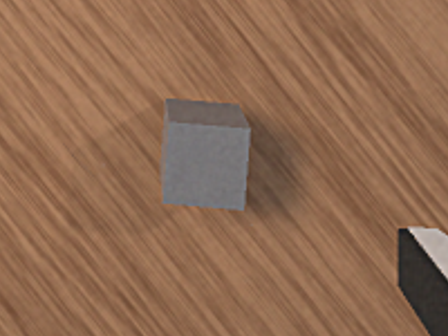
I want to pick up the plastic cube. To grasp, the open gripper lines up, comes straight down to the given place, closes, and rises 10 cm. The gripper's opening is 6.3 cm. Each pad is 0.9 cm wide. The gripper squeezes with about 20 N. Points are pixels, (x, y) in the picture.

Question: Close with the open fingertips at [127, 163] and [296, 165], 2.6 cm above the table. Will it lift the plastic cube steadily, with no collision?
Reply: Yes.
